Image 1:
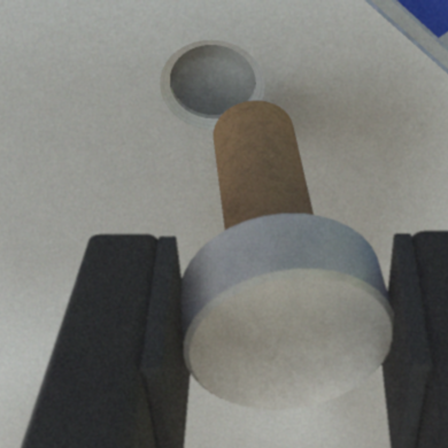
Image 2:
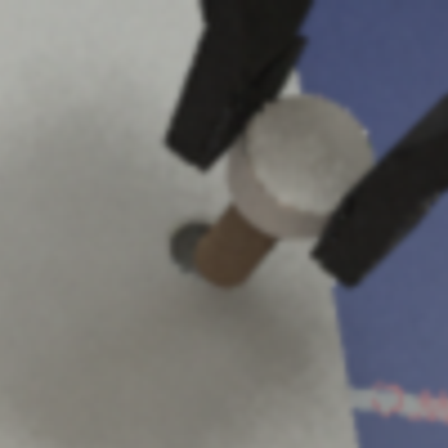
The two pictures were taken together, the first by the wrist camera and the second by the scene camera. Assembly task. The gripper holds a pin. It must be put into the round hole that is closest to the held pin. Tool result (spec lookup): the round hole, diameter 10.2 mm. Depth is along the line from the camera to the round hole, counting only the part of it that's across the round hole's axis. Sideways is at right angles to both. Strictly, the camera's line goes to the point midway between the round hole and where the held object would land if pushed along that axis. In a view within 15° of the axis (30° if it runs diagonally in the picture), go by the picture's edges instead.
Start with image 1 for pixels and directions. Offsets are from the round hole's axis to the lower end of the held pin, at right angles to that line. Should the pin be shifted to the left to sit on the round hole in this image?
Yes
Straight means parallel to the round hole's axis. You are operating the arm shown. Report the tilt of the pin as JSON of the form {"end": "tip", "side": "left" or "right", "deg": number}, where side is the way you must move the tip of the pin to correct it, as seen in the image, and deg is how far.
{"end": "tip", "side": "right", "deg": 5}
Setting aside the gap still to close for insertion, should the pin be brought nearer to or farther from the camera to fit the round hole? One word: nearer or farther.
nearer
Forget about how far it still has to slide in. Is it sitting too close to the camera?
No
